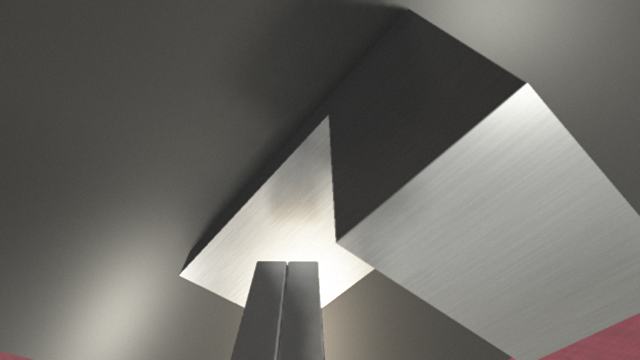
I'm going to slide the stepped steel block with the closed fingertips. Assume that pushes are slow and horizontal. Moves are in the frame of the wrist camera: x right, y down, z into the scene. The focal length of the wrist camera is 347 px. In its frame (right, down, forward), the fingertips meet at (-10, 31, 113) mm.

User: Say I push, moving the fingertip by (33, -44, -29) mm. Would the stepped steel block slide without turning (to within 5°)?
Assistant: No.

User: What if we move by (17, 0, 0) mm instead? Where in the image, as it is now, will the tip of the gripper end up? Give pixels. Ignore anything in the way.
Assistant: (340, 275)
